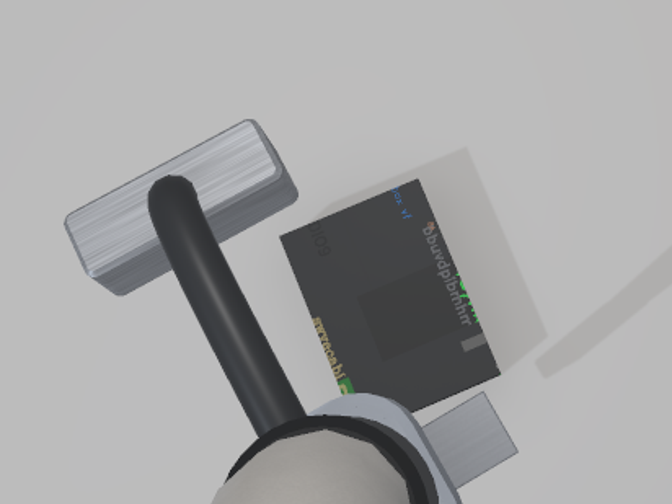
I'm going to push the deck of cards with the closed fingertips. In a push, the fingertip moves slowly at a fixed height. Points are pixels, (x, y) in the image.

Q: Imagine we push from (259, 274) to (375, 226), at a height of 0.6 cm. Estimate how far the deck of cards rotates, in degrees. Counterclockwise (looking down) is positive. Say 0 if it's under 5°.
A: -39
